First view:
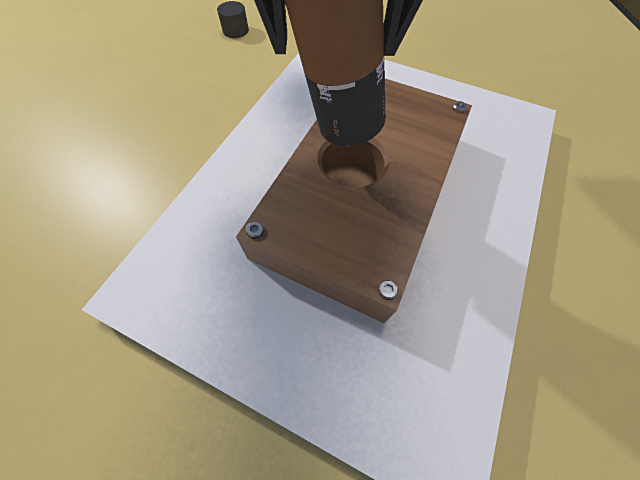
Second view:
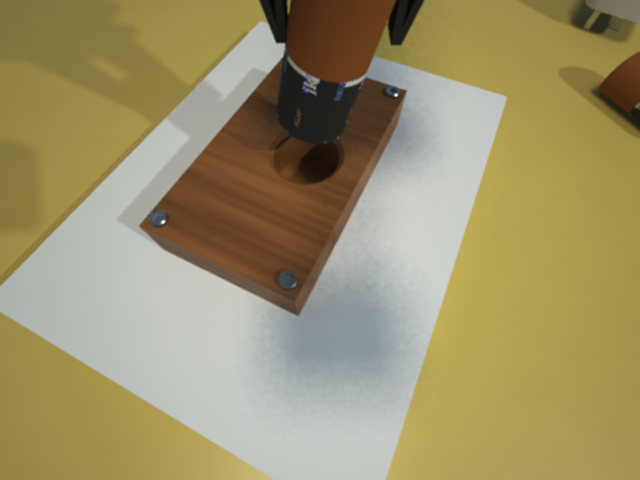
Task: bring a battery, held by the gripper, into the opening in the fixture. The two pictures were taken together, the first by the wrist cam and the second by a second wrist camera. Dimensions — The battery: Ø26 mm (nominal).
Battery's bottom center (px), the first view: (351, 121)
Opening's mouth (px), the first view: (353, 158)
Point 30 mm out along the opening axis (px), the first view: (362, 101)
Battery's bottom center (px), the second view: (311, 117)
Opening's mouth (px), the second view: (306, 153)
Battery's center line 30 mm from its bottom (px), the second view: (332, 37)
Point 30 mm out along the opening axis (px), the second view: (303, 93)
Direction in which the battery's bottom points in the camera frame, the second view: [-0.23, 0.42, 0.88]
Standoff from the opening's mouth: 0.0202 m
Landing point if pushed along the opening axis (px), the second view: (312, 154)
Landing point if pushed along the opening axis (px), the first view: (347, 157)
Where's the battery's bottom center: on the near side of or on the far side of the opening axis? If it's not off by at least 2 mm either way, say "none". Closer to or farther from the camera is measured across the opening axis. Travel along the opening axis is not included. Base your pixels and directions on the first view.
none
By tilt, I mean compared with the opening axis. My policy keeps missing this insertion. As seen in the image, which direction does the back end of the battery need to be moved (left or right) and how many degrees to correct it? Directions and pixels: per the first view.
Right, 13 degrees
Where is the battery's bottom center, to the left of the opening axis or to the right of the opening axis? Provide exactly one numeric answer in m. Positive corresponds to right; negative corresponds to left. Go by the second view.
+0.0027
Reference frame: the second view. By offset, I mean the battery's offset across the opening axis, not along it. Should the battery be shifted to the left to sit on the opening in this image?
Yes
